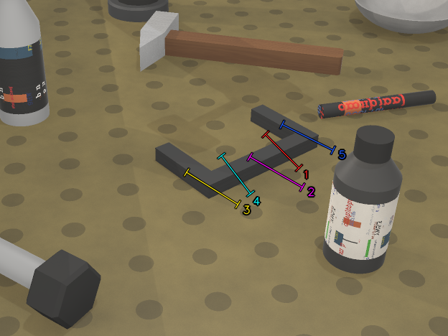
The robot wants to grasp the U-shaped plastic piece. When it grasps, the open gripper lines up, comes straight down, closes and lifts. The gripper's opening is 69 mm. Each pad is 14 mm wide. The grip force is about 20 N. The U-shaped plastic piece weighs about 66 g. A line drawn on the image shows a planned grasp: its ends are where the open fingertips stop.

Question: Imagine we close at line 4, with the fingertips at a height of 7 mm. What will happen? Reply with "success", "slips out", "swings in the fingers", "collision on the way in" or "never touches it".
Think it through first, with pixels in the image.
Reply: Open fingertips: [221, 155] and [250, 193]
Way in: clear.
The fingers overlap it by 9 mm from their tips.
Width at the pads: 22 mm
Once gripped, the pads press on it head-on.
Weight: about 66 g
Center of mass: [247, 153], 39 mm horizontally from the middle of where it's gripped
The pads can hold that.
Answer: success
